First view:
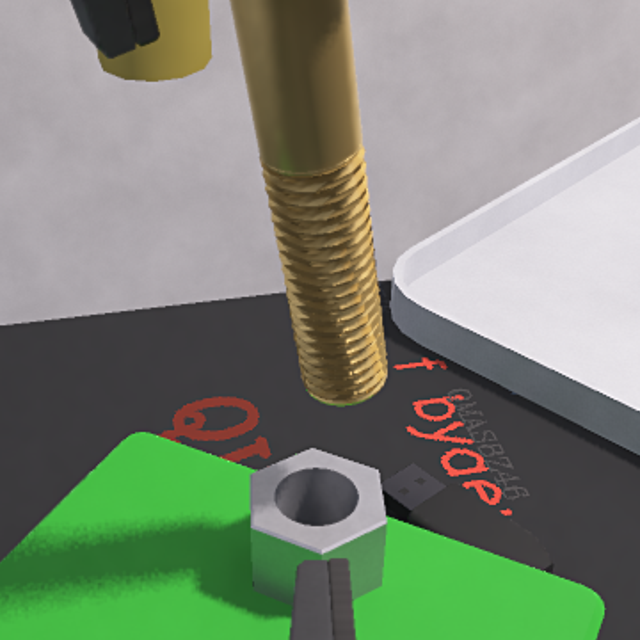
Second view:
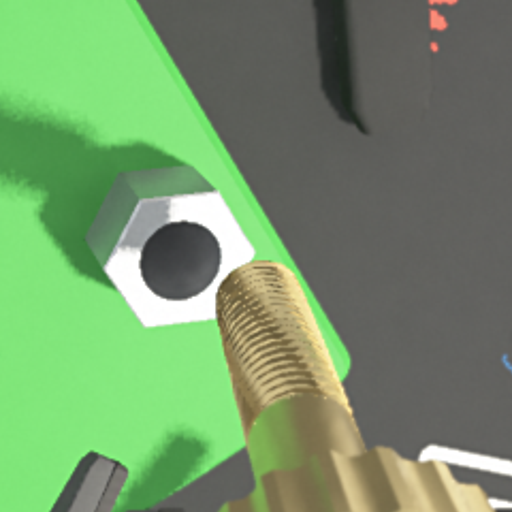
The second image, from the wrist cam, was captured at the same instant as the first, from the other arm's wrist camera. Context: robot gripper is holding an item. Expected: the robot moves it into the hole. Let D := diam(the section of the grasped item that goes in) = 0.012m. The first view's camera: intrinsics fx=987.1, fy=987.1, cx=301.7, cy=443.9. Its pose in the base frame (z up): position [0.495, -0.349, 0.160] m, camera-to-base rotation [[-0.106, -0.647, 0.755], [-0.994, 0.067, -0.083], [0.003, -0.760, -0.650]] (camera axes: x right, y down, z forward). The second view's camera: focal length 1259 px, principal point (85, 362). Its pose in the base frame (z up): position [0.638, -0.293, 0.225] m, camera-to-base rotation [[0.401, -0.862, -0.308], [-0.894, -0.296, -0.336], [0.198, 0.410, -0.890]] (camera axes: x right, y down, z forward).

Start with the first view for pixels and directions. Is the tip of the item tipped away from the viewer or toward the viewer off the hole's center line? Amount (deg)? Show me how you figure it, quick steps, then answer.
If it were straight, the item would be seen about 53° from end-on
It's seen about 46° from end-on
Its tail end leans 53 - 46 = 7° toward the viewer, so its tip points away from the viewer
=> Away, 7°
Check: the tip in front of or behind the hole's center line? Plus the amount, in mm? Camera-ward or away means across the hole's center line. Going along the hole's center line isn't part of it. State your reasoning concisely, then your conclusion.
The first view: tip at (345, 377), hole at (316, 496)
The second view: tip at (257, 299), hole at (180, 261)
Let g be the gap along the axis, d the offset away from the first view's camera, and s the offset to the right in the first view
s ≈ 3.7 mm
In the first view it looks 16.5 mm out along the axis: 0.72 g + 0.69 d - 0.01 s = 16.5
In the second view it looks 4.8 mm across the axis (right is positive): 0.94 d + 0.35 s = 4.8
Solving: g = 19.4 mm, d = 3.7 mm
=> Behind, 3.7 mm
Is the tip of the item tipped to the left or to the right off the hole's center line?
Right
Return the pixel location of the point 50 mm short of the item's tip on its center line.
(292, 26)
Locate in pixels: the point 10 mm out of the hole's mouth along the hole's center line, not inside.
(317, 444)
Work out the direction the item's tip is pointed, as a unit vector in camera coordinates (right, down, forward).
[0.14, 0.66, 0.74]
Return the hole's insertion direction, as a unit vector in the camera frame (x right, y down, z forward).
[0.00, 0.76, 0.65]
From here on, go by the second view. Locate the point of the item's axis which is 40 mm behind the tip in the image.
(308, 458)
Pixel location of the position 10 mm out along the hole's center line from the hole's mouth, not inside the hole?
(200, 285)
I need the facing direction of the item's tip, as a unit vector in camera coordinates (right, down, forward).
[-0.01, -0.46, 0.89]
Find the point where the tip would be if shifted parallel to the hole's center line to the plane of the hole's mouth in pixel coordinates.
(215, 251)
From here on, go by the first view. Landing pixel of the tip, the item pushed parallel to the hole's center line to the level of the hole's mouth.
(341, 479)
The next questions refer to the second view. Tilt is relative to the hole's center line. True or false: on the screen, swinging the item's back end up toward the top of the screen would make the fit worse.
False
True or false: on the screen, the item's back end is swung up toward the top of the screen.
False
